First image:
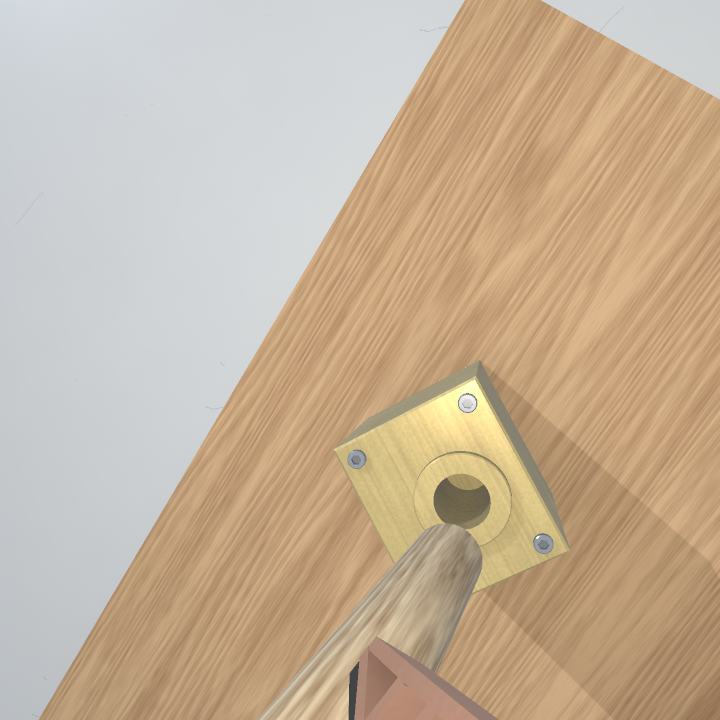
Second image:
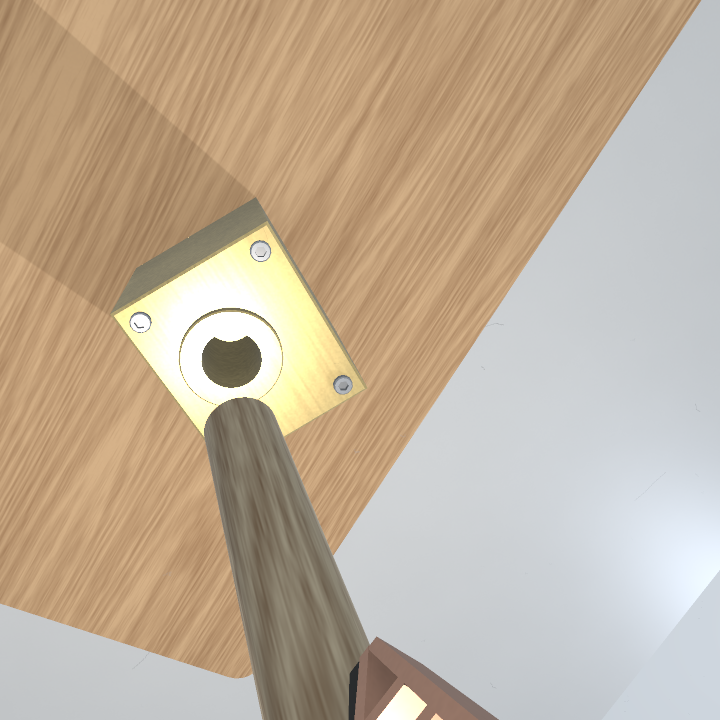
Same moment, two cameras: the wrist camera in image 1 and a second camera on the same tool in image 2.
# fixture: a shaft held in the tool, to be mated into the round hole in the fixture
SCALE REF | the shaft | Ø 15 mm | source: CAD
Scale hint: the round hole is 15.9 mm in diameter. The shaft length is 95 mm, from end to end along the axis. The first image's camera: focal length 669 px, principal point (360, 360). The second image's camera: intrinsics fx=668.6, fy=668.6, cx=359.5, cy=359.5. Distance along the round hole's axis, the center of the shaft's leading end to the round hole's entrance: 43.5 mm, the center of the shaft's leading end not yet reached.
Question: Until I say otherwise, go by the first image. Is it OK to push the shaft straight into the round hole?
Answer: No. Swing the shaft's back end 7 deg right and 3 deg away from the camera, pivoting on its tip. Move the shaft 1.2 mm right. Then push it straight in.

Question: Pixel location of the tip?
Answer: (447, 558)

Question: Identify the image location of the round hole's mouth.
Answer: (461, 501)

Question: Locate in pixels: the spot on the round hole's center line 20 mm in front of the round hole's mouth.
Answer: (458, 524)

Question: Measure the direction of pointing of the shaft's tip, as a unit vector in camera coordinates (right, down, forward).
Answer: [0.30, 0.00, 0.95]

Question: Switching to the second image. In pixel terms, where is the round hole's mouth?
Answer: (231, 360)

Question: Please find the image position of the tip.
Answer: (240, 429)

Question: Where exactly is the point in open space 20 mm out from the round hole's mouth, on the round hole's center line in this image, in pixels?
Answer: (233, 387)

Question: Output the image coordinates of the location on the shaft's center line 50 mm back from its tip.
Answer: (293, 600)

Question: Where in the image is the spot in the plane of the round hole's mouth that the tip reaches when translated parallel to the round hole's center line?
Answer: (236, 360)

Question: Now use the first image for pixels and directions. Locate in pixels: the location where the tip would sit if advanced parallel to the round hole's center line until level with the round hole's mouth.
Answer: (457, 501)
